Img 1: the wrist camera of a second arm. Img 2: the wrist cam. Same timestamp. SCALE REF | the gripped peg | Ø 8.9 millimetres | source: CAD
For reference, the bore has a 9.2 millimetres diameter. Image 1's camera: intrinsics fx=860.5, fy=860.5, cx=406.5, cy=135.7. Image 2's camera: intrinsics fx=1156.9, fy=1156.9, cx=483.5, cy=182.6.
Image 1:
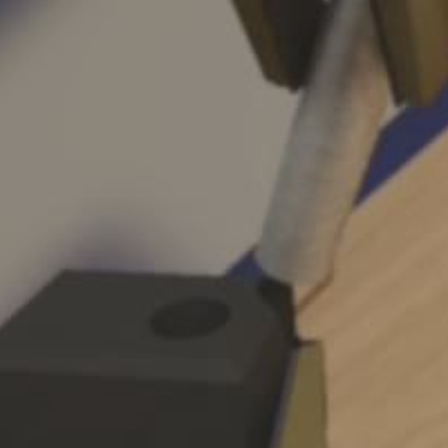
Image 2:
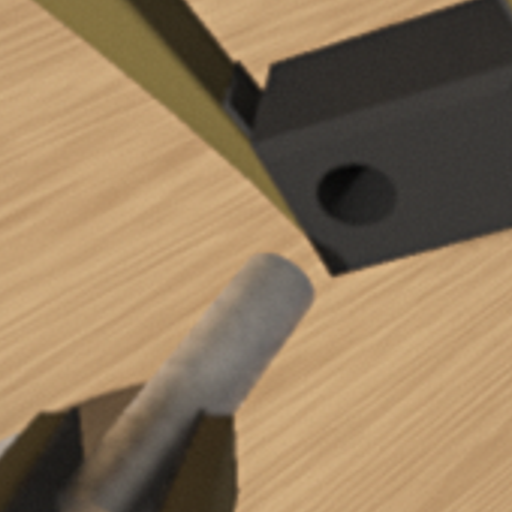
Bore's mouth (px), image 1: (190, 317)
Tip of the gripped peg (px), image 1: (293, 259)
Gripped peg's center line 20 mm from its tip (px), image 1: (339, 112)
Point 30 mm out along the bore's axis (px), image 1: (161, 60)
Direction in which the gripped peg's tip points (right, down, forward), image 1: [-0.30, 0.84, 0.45]
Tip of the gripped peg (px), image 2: (279, 283)
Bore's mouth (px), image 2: (356, 195)
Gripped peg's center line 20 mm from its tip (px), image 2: (182, 411)
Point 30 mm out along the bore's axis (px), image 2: (329, 403)
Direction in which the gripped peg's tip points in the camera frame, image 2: [0.36, -0.58, 0.73]
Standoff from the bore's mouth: 5 mm
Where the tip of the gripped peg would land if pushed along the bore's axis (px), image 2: (286, 250)
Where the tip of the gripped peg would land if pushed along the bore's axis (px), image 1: (296, 301)

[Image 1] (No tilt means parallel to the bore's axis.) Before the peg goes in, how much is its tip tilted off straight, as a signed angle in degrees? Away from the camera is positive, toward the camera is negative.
+14.4°

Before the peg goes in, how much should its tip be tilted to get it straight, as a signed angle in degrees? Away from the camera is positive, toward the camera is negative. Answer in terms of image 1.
-14.4°

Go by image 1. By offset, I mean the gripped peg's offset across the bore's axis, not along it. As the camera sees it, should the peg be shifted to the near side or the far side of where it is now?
the near side

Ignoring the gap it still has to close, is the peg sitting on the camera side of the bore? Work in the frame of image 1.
No

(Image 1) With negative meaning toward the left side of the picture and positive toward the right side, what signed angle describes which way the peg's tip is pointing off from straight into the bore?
-16.1°

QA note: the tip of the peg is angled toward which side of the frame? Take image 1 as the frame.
Left
